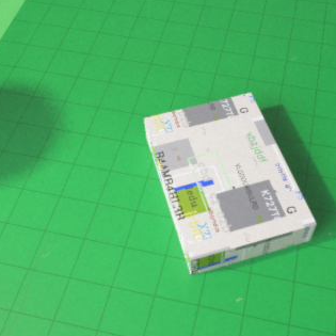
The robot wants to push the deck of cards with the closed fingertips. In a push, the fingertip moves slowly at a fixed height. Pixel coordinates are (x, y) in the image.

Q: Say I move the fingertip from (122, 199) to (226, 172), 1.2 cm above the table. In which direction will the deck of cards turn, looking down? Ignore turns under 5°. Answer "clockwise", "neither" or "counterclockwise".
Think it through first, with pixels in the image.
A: In the image, it goes mostly right.
The center of mass is at (223, 176).
The push's line passes through the center of mass.
Pushing right, through the center of mass, slides it with almost no turn.
Answer: neither
